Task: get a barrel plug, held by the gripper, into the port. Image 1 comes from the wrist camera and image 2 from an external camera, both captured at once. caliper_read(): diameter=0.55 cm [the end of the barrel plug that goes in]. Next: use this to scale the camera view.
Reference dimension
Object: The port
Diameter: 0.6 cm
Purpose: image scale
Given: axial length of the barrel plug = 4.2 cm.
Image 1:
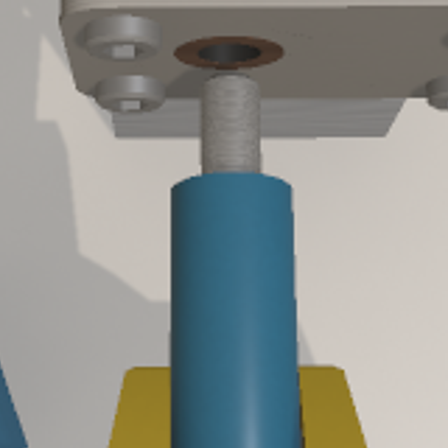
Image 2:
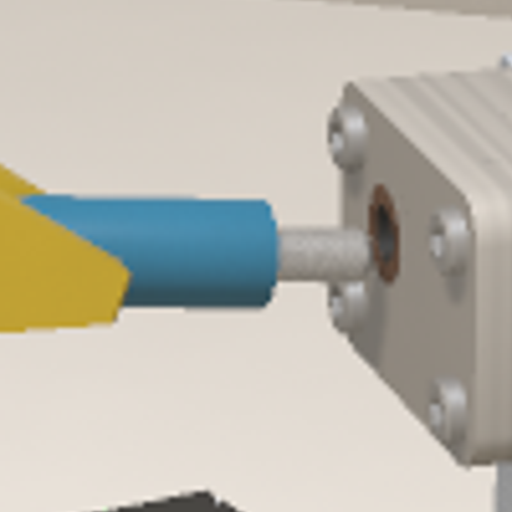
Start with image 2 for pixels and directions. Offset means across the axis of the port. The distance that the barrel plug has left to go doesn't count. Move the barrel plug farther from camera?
No
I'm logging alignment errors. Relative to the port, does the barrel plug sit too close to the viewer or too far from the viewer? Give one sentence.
It sits too far from the viewer.
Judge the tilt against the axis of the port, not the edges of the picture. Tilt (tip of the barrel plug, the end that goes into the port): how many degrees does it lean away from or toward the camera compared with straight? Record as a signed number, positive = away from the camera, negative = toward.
2°
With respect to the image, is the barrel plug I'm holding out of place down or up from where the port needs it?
down
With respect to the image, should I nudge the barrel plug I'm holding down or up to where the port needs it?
up
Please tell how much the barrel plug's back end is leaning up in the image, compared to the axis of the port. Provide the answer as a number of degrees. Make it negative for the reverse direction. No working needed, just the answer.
6
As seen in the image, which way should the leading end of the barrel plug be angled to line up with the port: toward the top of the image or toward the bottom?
top
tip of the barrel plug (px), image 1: [229, 79]
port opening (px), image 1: [229, 53]
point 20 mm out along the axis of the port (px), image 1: [232, 269]
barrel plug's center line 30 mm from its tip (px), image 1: [234, 404]
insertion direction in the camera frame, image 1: [-0.01, -0.96, 0.28]
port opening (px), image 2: [384, 234]
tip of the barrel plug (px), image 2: [366, 256]
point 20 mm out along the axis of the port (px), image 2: [192, 253]
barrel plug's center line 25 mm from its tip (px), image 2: [125, 252]
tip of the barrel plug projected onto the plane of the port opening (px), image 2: [385, 254]
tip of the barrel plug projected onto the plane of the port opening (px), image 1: [229, 59]
